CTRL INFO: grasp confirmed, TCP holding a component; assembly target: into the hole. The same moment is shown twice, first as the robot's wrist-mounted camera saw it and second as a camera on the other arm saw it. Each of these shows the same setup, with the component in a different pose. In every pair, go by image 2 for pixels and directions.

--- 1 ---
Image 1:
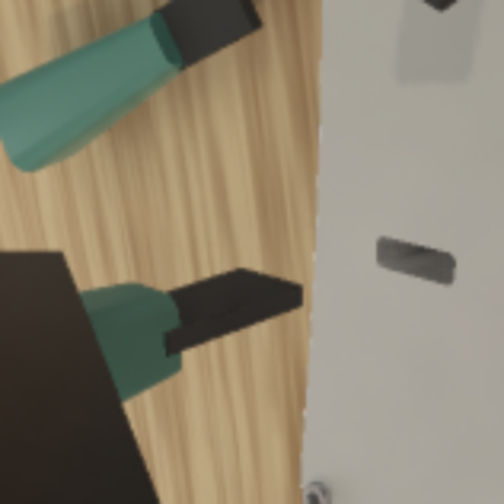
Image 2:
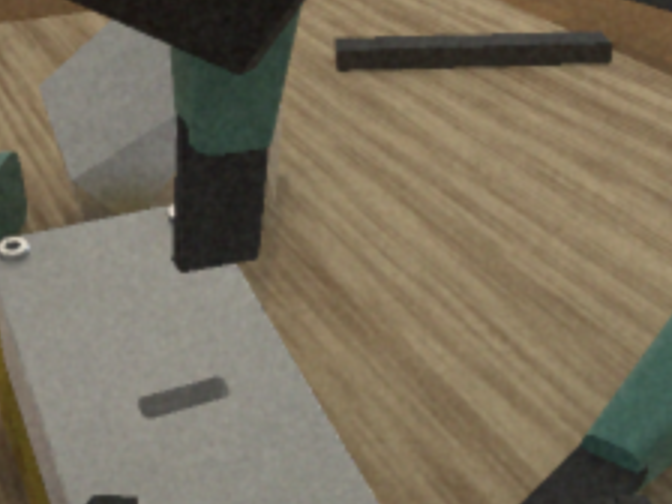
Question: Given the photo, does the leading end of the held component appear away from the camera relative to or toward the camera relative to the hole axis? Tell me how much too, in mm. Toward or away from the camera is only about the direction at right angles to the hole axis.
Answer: Away, 2.0 mm
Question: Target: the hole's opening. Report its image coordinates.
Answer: (184, 397)

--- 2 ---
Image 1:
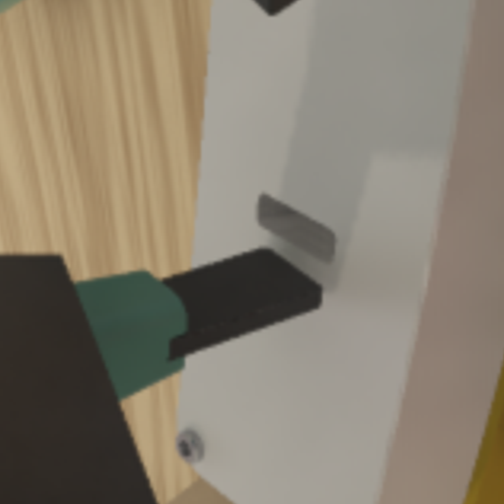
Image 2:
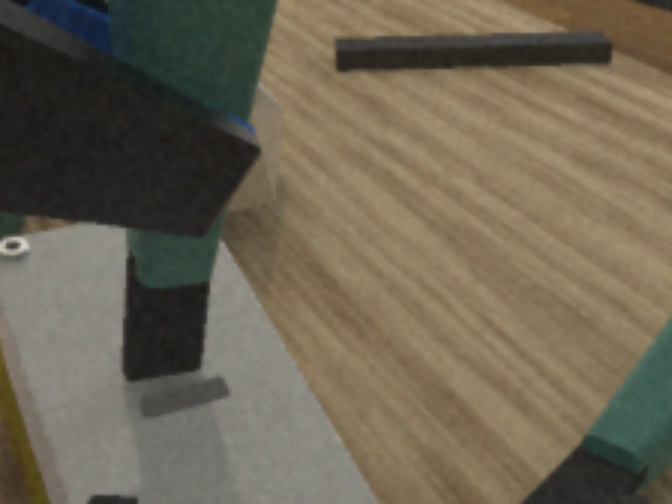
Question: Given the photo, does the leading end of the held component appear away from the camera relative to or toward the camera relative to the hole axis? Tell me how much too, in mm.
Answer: Away, 5.8 mm
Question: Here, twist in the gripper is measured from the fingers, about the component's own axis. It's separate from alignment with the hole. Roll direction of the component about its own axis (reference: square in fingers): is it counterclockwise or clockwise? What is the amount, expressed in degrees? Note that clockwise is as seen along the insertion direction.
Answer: 0 degrees
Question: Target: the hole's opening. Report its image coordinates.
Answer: (184, 397)
